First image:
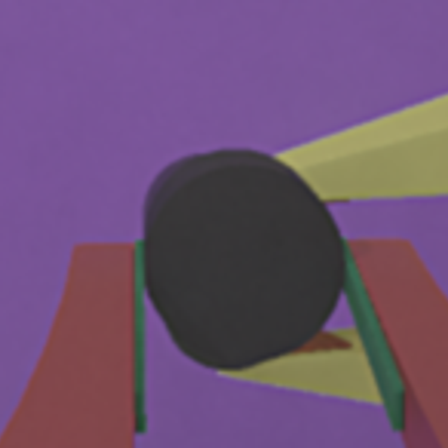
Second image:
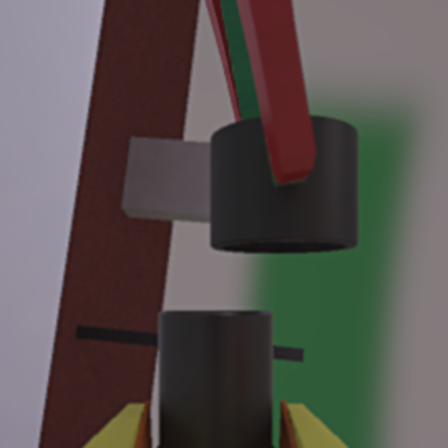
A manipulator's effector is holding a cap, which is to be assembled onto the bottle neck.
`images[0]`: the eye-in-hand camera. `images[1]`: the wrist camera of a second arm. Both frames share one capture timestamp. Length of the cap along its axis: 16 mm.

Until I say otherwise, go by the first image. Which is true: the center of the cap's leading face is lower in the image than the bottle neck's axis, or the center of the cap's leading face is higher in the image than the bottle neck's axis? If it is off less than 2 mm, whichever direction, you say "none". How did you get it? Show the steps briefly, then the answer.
Leading end at (235, 238), bottle neck at (228, 305)
Gap along the axis ≈ 9.3 mm
Pushed straight on, it lands at (230, 225)
Its miss has a component of 79.4 px up in the image
Scale that way ≈ 8.03 px/mm
Offset = 79.4 / 8.03 = 9.9 mm
Answer: higher

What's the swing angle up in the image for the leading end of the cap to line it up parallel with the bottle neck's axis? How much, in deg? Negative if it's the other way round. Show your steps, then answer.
Leading end at (235, 238)
10 mm back along its center line: (241, 254)
If it were straight, that would be at (241, 254)
The difference has a component of 0.0 px down in the image
At about 8.98 px/mm, that's 0.0 / 8.98 = 0.0 mm
Its back end leans asin(0.0 / 10) = 0° that way
Answer: 0
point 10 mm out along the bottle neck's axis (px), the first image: (233, 323)
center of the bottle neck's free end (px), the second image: (215, 311)
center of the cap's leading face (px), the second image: (282, 248)
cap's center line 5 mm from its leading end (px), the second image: (282, 214)
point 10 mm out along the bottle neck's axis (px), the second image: (215, 243)
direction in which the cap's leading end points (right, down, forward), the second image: [0.00, 1.00, 0.00]
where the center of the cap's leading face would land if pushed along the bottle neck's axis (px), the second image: (282, 311)
